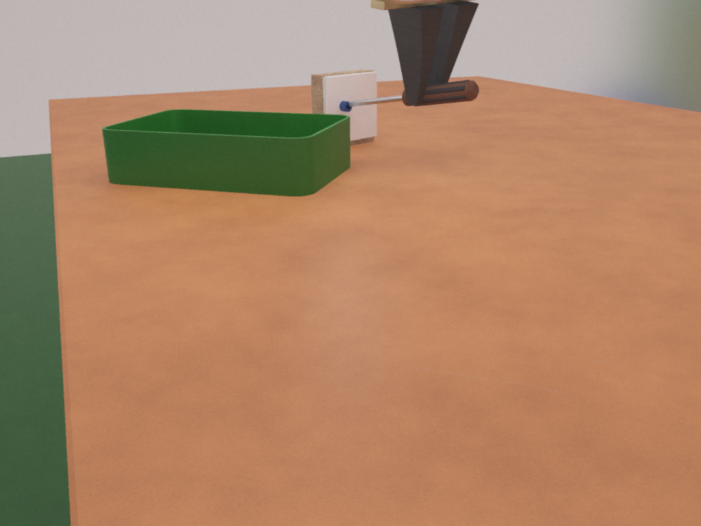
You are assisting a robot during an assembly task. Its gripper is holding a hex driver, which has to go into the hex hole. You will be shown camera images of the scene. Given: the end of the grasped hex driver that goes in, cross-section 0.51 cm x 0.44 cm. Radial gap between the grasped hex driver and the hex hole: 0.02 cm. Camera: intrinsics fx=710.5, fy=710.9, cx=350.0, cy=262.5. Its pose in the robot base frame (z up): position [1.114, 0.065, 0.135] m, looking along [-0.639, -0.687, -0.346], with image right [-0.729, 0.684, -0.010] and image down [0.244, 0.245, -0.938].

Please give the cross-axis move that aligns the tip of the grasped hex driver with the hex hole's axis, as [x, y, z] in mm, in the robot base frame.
[1.9, 0.0, -2.4]
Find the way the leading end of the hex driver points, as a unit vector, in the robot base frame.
[0.00, -0.99, -0.16]
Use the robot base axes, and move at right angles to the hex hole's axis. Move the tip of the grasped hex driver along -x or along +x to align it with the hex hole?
+x
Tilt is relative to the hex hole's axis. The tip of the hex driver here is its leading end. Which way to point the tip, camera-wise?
Toward the camera.
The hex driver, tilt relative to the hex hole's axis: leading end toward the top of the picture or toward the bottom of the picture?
down
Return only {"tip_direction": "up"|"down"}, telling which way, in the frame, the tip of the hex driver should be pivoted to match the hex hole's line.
{"tip_direction": "up"}
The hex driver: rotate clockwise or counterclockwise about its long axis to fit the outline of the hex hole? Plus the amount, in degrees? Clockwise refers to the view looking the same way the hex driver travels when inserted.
Hard to tell from this view: probably between 41° clockwise and 16° counterclockwise. A closer look or another angle would help.
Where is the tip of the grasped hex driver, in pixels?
x=350, y=103
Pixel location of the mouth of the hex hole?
x=348, y=106
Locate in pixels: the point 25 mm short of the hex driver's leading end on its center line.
x=369, y=101
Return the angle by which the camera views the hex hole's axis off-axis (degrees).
43
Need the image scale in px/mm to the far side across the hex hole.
0.8
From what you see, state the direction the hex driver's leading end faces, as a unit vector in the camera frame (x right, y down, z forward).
[-0.68, -0.09, 0.73]
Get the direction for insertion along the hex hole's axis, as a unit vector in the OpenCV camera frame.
[-0.68, -0.25, 0.69]
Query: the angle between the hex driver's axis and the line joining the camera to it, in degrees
43
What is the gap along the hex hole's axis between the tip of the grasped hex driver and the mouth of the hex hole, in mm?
1
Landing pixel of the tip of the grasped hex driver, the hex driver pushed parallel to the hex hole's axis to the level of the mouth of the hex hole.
x=349, y=103
